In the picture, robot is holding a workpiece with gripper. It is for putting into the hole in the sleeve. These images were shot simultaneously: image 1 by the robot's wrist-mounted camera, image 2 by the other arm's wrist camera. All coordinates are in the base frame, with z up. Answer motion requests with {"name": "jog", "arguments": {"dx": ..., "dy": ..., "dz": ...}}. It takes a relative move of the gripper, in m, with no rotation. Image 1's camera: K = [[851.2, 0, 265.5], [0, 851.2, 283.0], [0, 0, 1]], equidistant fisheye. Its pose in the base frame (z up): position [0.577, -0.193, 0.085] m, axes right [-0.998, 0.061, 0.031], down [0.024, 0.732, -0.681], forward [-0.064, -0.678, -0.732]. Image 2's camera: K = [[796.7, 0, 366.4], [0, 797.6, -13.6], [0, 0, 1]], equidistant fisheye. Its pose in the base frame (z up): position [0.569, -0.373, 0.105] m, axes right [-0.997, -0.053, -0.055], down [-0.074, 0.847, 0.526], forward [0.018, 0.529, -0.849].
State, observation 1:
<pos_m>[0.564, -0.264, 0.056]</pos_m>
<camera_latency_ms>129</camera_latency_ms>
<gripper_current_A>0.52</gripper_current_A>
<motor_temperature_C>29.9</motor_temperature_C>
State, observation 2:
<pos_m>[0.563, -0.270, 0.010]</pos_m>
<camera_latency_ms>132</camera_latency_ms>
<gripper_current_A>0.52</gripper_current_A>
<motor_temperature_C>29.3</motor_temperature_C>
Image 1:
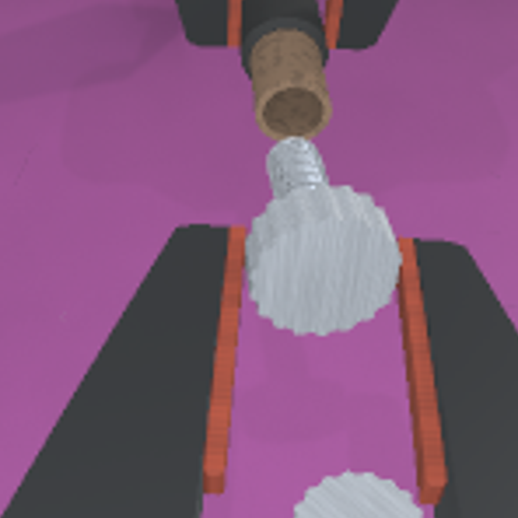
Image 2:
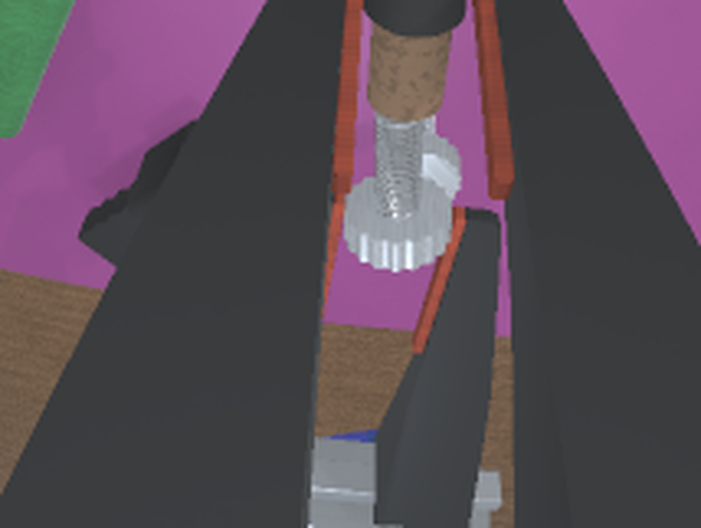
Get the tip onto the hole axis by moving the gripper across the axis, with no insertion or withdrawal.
{"name": "jog", "arguments": {"dx": 0.000, "dy": 0.000, "dz": 0.004}}
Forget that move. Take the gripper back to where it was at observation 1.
{"name": "jog", "arguments": {"dx": 0.001, "dy": 0.006, "dz": 0.046}}
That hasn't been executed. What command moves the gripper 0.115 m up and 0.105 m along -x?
{"name": "jog", "arguments": {"dx": -0.105, "dy": 0.000, "dz": 0.115}}
